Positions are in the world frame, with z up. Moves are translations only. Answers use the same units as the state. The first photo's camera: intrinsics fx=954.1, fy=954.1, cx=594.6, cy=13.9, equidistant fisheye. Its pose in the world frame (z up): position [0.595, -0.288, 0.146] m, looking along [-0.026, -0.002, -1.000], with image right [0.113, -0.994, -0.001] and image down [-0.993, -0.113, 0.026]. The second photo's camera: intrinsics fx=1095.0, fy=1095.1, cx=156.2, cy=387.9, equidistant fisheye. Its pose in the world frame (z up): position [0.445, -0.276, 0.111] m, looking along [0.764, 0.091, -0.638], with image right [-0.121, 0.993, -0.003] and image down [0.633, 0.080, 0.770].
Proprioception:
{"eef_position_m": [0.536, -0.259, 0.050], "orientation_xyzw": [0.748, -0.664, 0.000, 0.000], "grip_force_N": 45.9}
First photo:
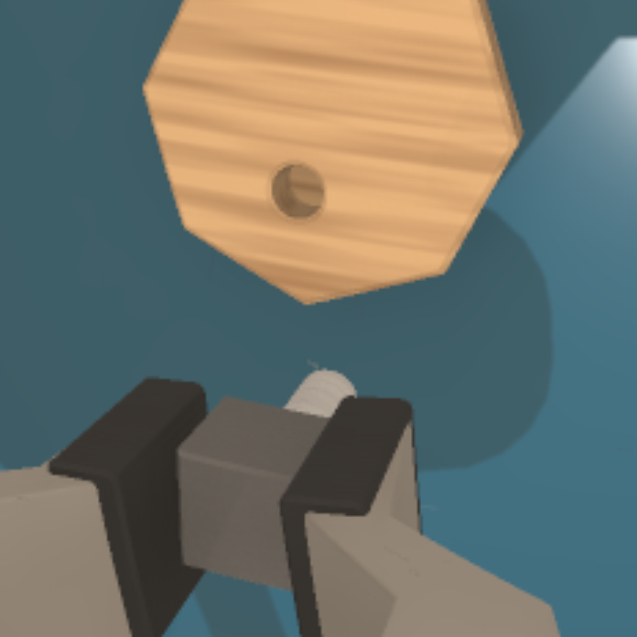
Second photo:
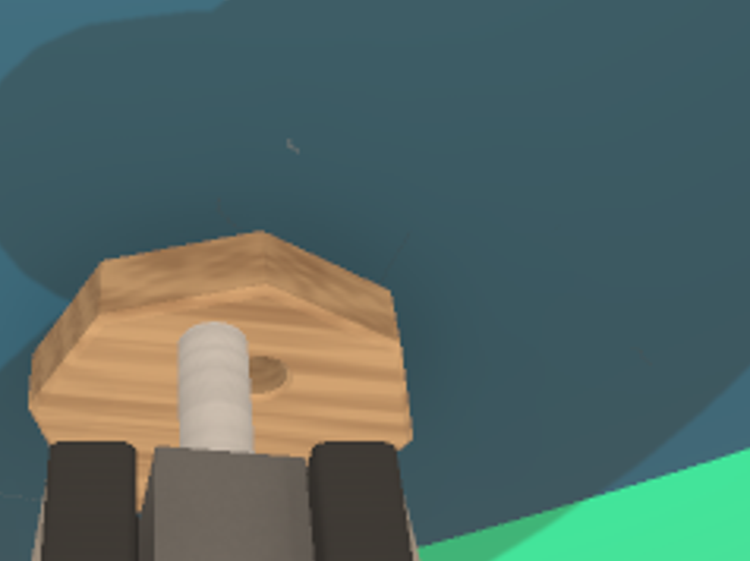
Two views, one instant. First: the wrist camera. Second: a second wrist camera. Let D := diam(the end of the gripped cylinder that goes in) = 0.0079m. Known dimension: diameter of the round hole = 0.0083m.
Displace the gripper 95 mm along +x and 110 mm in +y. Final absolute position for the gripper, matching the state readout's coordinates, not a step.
[0.631, -0.149, 0.050]
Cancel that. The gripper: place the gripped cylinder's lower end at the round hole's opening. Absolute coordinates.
[0.560, -0.248, 0.034]
